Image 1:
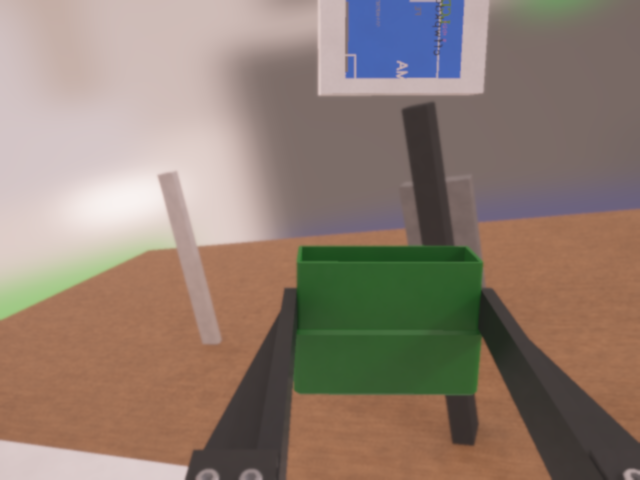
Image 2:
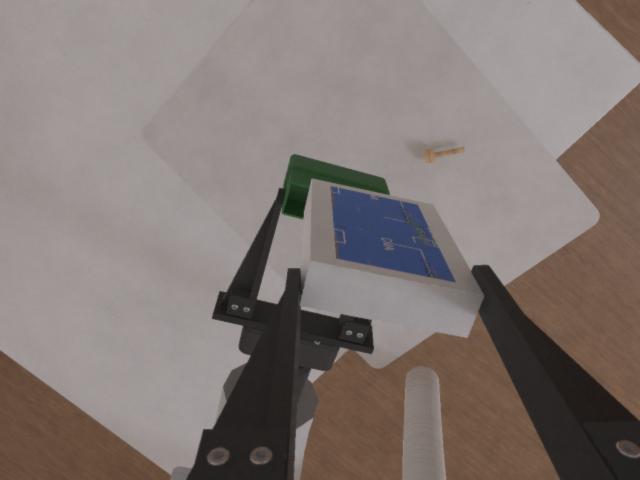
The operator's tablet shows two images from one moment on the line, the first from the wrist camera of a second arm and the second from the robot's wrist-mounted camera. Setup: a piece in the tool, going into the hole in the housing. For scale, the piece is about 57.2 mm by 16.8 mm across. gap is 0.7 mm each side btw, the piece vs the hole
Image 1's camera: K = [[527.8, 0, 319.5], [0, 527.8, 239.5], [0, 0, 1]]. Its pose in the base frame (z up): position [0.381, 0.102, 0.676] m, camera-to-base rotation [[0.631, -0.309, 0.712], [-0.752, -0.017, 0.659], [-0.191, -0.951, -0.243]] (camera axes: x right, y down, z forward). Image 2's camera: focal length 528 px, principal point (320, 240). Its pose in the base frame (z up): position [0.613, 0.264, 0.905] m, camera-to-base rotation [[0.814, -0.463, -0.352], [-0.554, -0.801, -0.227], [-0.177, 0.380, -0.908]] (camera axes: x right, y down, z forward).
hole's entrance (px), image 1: (386, 253)
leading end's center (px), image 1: (397, 94)
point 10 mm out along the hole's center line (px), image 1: (387, 225)
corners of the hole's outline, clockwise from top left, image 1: (302, 246), (465, 246), (479, 261), (300, 261)
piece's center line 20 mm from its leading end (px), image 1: (399, 36)
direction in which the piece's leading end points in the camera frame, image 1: [0.00, 0.97, 0.23]
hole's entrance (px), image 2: (336, 211)
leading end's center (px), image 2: (368, 208)
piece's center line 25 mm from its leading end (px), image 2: (373, 230)
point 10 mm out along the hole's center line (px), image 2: (337, 218)
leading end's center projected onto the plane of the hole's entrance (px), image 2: (360, 170)
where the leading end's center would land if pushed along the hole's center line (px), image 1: (392, 234)
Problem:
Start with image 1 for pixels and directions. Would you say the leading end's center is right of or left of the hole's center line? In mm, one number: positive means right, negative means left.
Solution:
1.9
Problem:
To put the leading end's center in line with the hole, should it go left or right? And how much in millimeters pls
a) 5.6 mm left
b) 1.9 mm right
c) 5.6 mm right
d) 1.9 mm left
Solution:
d
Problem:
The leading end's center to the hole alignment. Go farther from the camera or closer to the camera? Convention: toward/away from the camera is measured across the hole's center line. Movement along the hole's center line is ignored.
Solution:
closer
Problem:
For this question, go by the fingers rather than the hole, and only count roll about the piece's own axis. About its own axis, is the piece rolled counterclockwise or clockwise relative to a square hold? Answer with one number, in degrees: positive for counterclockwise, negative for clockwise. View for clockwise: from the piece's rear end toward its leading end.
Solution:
-14
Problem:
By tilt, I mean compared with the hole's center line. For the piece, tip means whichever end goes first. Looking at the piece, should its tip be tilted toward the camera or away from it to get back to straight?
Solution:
away
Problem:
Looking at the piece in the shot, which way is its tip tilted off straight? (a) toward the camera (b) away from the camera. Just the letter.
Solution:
a
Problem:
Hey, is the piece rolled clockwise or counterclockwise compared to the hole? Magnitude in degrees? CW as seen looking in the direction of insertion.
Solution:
3 degrees counterclockwise
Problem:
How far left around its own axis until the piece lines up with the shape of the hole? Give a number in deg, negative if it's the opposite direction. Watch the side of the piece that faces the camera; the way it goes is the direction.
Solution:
3
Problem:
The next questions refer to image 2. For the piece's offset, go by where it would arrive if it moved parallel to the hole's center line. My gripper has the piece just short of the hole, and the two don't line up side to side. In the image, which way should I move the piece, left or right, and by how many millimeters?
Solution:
Left, 16.1 mm
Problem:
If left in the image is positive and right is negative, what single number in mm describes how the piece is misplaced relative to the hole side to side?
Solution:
-16.1 mm
